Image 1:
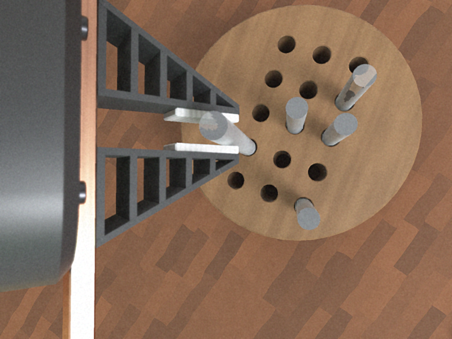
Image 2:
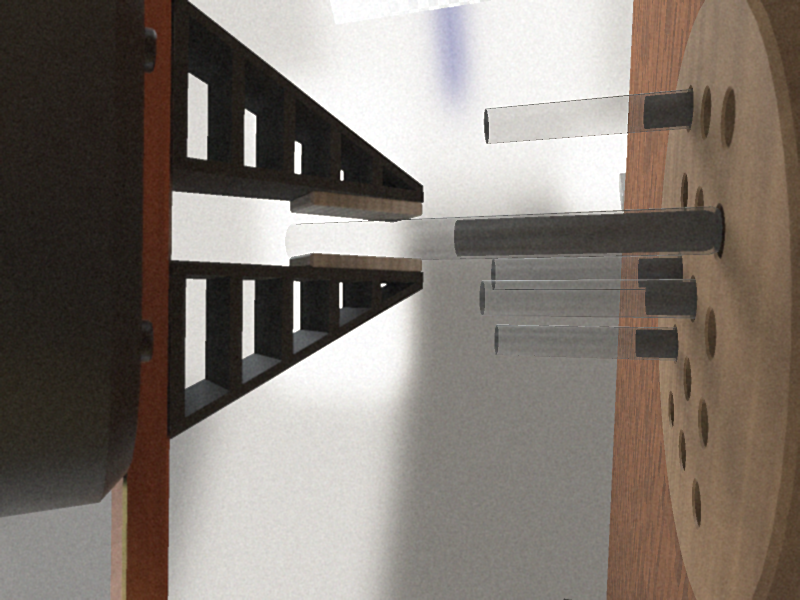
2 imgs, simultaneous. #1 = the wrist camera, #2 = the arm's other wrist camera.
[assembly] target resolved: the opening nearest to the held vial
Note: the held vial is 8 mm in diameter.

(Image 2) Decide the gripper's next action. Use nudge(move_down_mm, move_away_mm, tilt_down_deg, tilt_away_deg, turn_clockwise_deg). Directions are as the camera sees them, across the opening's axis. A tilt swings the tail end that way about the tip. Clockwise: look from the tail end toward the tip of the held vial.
nudge(0.4, 0.0, 0, 0, 0)
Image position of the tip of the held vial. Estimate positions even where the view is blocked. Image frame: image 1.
[247, 147]
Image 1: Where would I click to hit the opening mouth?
[248, 146]
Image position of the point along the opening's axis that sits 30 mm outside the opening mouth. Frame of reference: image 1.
[238, 141]
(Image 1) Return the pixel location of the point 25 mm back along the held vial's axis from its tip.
[240, 143]
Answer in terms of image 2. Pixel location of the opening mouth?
[718, 232]
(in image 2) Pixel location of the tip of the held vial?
[717, 230]
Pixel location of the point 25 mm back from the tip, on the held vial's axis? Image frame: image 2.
[560, 235]
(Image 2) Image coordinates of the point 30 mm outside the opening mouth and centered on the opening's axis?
[532, 237]
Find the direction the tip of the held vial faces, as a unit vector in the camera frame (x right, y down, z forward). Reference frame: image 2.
[0.95, 0.00, -0.30]
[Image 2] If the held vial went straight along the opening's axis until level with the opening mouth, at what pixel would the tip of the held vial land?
[718, 230]
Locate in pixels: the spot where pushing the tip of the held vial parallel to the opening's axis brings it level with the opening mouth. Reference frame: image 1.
[247, 147]
